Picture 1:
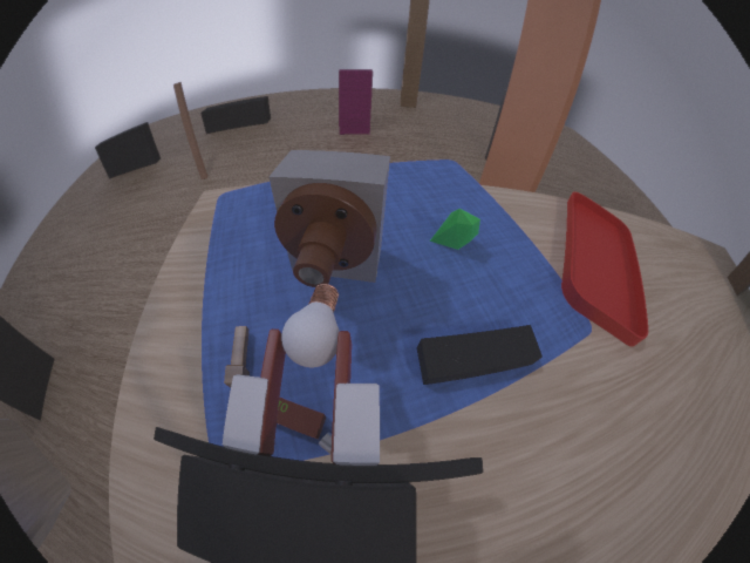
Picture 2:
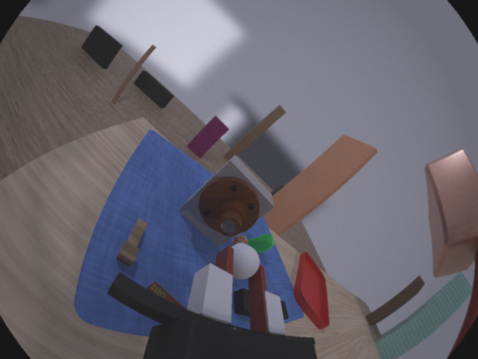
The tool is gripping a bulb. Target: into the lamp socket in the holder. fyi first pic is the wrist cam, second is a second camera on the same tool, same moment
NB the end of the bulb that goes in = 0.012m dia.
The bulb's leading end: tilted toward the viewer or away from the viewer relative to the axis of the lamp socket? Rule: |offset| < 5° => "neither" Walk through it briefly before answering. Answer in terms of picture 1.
Leading end at (326, 292)
30 mm back along its center line: (308, 345)
If it were straight, that would be at (310, 350)
The difference has a component of 3.8 px toward the viewer
At about 0.84 px/mm, that's 3.8 / 0.84 = 4.5 mm
Its rear end leans asin(4.5 / 30) = 9° that way, so its leading end points away from the viewer
Answer: Away
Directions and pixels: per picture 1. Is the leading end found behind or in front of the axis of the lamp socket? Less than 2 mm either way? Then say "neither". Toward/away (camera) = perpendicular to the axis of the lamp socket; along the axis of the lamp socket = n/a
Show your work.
Picture 1: leading end at (326, 292), lamp socket at (311, 276)
Picture 2: leading end at (240, 241), lamp socket at (228, 227)
Let g be the gap along the axis, d the offset away from picture 1's camera, and s the offset to the right in picture 1
s ≈ 9.8 mm
In picture 1 it looks 4.7 mm out along the axis: 0.82 g + 0.57 d - 0.02 s = 4.7
In picture 2 it looks 11.5 mm across the axis (right is positive): -0.76 d + 0.65 s = 11.5
Solving: g = 10.7 mm, d = -6.7 mm
Answer: In front
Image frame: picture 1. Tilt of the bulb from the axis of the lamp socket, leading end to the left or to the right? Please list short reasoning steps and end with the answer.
Leading end at (326, 292)
30 mm back along its center line: (308, 345)
If it were straight, that would be at (310, 350)
The difference has a component of 3.8 px to the left
At about 2.45 px/mm, that's 3.8 / 2.45 = 1.6 mm
Its rear end leans asin(1.6 / 30) = 3° that way, so its leading end points to the right
Answer: Right
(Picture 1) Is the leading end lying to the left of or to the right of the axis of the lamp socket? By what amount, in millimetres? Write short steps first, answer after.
Leading end at (326, 292), lamp socket at (311, 276)
Gap along the axis ≈ 10.7 mm
Pushed straight in, it lands at (331, 274)
Its miss has a component of 19.4 px to the right
Scale that way ≈ 1.99 px/mm
Offset = 19.4 / 1.99 = 9.7 mm
Answer: 9.7 mm right
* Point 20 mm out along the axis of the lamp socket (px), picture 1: (299, 309)
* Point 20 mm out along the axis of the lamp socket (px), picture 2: (225, 241)
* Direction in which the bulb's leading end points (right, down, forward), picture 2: [-0.02, -0.19, 0.98]
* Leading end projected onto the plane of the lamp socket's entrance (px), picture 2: (241, 233)
